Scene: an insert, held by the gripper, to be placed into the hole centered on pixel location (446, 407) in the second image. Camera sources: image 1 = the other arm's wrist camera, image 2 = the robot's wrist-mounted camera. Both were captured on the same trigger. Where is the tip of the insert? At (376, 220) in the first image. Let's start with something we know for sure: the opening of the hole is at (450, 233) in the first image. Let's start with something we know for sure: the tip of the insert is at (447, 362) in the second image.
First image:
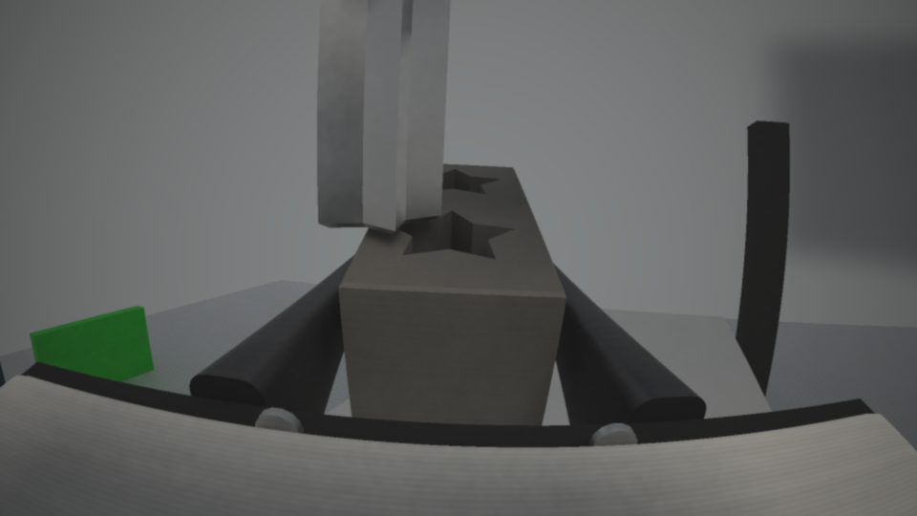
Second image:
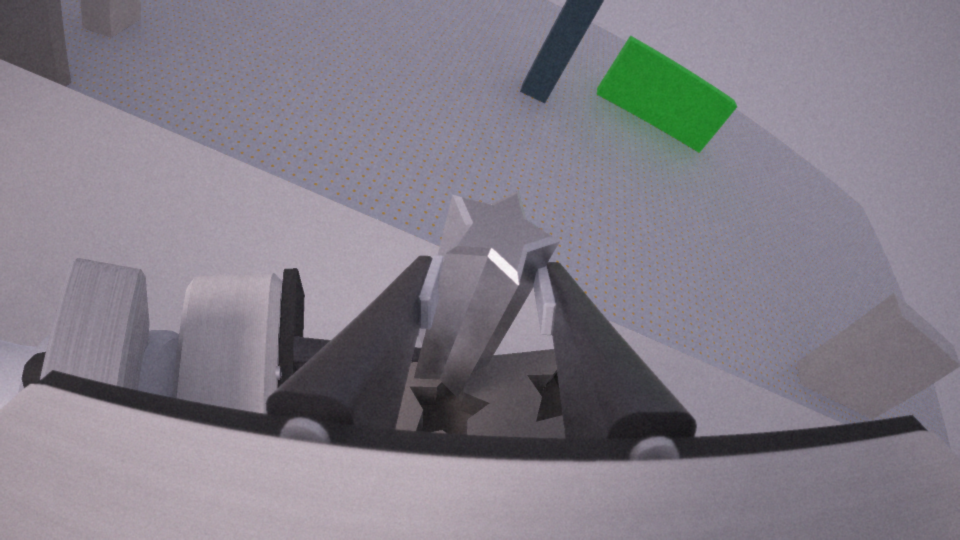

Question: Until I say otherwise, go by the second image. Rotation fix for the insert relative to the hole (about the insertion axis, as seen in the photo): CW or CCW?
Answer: CCW

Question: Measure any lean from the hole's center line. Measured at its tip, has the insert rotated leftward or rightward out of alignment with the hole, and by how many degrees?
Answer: Leftward, 6°

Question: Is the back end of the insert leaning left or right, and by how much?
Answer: Right, 6°

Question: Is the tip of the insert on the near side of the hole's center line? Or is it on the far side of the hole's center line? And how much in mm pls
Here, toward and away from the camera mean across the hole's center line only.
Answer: 15.4 mm to the far side

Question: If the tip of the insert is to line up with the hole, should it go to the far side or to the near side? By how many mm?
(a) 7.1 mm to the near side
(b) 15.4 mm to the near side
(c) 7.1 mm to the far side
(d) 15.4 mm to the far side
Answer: b

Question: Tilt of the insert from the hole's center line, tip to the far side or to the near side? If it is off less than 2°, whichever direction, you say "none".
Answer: none
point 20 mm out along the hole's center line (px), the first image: (454, 135)
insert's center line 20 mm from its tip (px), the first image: (377, 122)
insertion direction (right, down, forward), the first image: [-0.04, 0.91, 0.42]
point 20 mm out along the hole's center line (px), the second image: (449, 388)
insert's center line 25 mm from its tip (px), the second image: (460, 330)
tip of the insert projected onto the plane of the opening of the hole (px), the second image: (447, 363)
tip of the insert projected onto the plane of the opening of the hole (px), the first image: (376, 227)

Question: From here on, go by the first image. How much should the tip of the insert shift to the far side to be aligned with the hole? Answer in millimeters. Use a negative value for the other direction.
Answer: -3.4

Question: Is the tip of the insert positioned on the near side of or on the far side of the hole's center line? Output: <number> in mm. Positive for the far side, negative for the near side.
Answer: 3.4
